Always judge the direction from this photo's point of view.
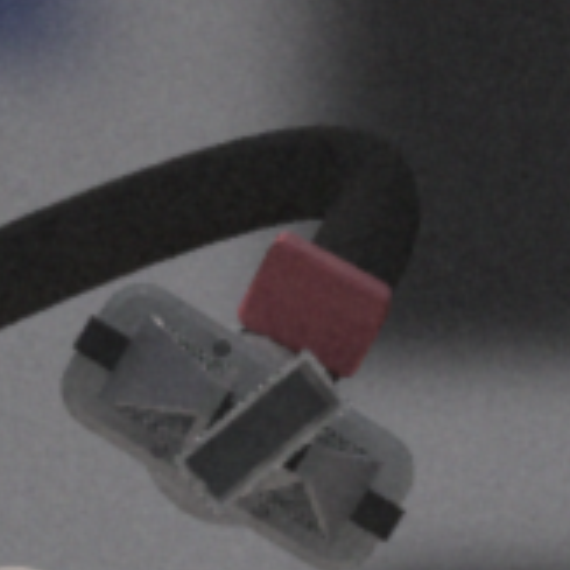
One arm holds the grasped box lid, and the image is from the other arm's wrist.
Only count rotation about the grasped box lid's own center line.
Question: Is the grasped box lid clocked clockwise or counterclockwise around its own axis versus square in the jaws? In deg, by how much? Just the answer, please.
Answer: Clockwise, 18.4°
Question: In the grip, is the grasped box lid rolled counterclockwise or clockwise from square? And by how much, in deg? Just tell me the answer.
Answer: Clockwise, 18.4°
